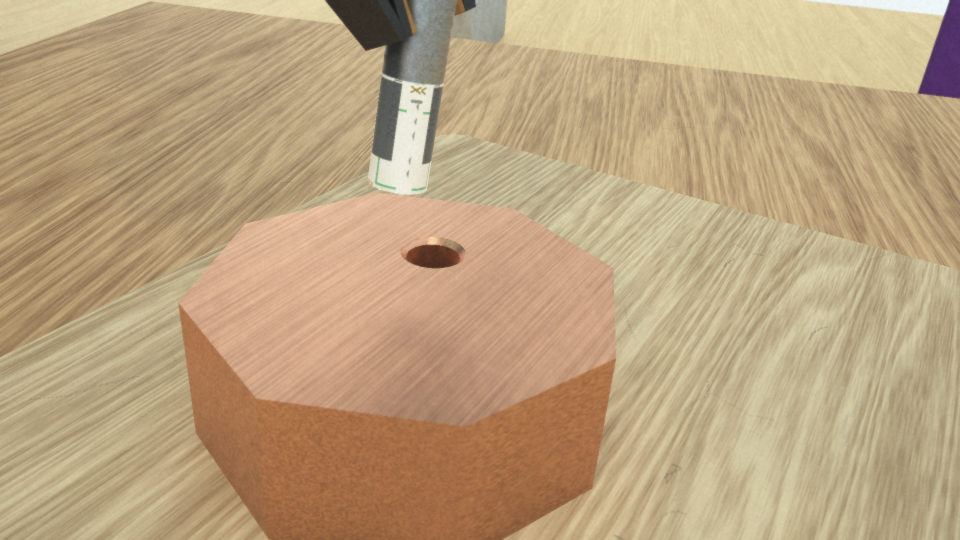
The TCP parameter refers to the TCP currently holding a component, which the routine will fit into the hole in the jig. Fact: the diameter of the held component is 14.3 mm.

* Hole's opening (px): (433, 252)
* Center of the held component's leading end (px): (397, 186)
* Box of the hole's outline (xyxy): [406, 239, 460, 265]
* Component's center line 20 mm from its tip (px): (409, 103)
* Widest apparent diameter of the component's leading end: 59 px
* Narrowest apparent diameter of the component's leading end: 17 px
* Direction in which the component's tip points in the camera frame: [-0.18, 0.91, 0.37]
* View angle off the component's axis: 73°
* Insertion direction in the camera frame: [-0.07, 0.87, 0.50]
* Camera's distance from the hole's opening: 22.4 cm
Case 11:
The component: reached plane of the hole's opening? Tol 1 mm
No
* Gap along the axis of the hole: 25.4 mm
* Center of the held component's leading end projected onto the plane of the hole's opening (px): (395, 277)
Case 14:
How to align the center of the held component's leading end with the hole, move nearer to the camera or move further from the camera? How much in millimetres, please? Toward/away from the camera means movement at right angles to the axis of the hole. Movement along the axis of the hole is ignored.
14.1 mm further
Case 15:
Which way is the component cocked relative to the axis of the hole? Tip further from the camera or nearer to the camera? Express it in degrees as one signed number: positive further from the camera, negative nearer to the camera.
-7
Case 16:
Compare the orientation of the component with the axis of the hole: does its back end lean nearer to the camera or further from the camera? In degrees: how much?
7° further
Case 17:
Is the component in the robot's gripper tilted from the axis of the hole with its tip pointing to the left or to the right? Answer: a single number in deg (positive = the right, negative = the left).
-7
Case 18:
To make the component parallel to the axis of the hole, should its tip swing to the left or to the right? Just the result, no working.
Right
